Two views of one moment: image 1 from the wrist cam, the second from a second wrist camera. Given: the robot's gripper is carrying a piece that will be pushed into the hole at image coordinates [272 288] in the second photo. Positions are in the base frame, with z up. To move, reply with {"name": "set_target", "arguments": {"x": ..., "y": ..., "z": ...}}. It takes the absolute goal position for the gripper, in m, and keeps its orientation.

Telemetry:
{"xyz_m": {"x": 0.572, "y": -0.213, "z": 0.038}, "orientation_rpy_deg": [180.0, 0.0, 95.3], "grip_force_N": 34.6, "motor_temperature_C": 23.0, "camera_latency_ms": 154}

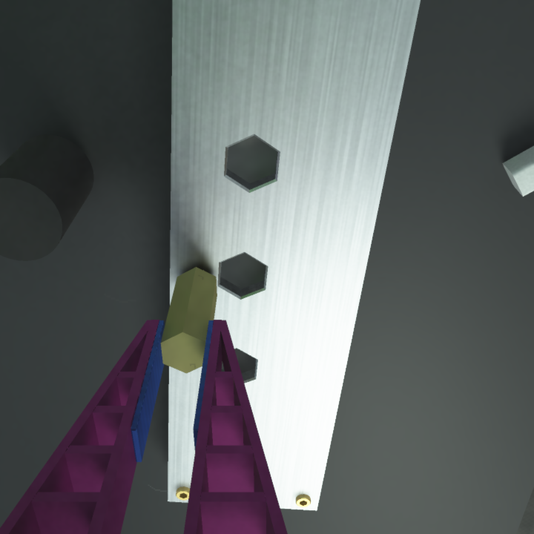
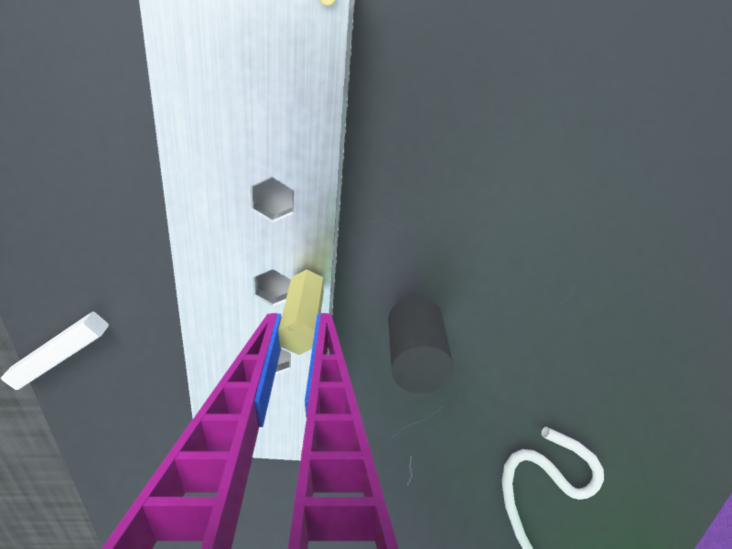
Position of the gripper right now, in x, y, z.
{"x": 0.572, "y": -0.213, "z": 0.038}
